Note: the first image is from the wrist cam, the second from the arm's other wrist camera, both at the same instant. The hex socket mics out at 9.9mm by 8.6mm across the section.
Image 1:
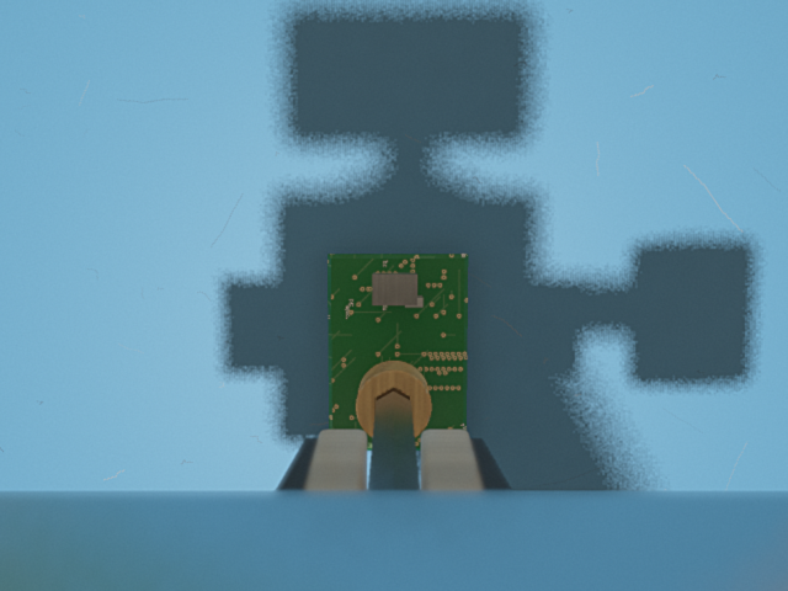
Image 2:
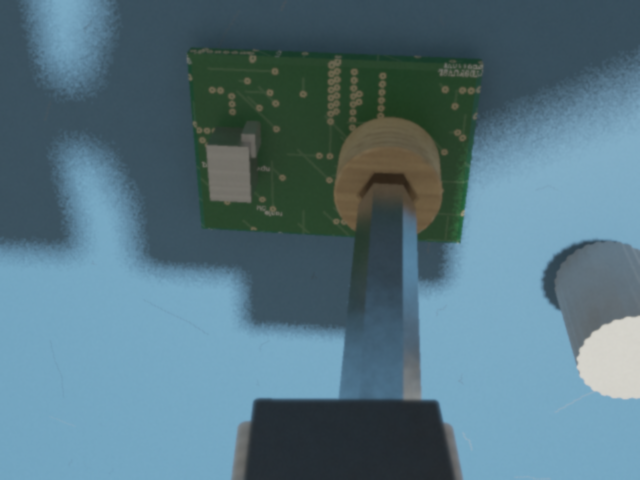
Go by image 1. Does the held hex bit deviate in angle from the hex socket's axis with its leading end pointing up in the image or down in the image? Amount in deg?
0 degrees
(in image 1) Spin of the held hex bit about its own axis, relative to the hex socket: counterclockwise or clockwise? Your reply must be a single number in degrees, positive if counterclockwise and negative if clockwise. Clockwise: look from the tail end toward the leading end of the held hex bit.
0
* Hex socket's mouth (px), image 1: [393, 407]
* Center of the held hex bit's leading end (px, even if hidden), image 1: [393, 410]
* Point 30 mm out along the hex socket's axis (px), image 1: [393, 444]
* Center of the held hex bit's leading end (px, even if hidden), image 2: [386, 204]
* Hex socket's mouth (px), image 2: [387, 196]
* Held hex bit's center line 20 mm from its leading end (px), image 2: [384, 271]
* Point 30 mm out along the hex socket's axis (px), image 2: [383, 301]
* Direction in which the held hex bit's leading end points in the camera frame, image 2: [0.09, -0.53, 0.85]
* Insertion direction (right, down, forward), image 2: [0.09, -0.53, 0.84]
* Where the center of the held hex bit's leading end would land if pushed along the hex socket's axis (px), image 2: [387, 196]
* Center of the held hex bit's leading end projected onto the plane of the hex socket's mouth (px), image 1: [393, 407]
